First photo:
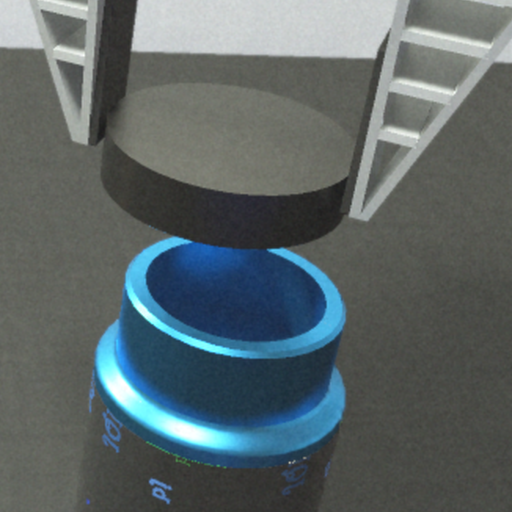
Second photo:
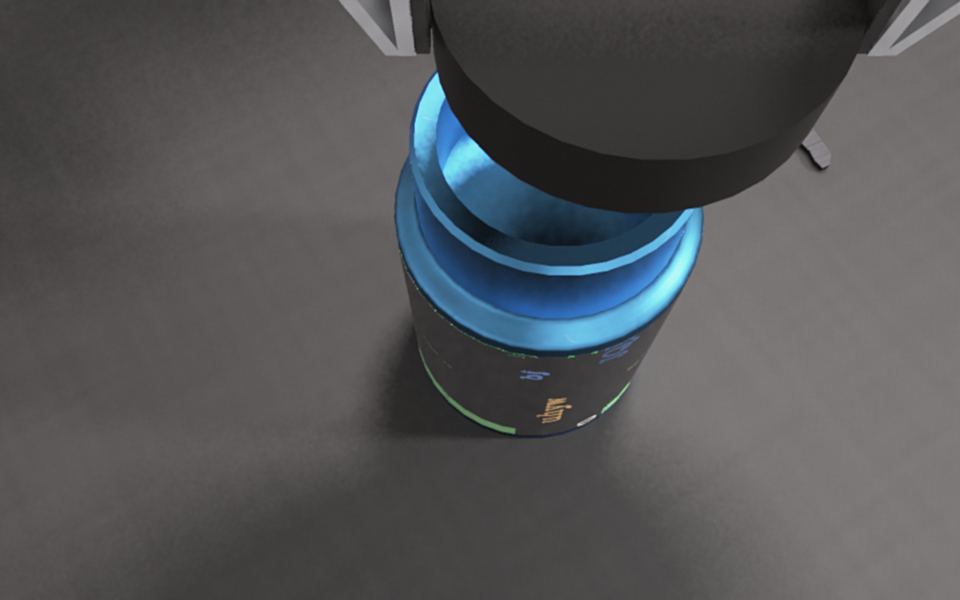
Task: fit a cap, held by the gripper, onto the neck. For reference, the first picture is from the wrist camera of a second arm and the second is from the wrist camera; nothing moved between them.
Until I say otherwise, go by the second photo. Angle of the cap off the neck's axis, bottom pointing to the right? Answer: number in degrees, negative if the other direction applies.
0
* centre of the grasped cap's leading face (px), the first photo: (221,185)
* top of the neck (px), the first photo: (235,288)
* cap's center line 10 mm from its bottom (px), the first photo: (228,145)
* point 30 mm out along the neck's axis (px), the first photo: (257,171)
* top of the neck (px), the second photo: (559,134)
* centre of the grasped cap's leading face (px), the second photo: (629,42)
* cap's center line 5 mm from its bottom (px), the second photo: (635,16)
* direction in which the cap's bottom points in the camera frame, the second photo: [0.00, 0.38, 0.92]
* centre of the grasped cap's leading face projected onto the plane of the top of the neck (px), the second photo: (605,139)
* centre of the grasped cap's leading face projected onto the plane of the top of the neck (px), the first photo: (205,276)
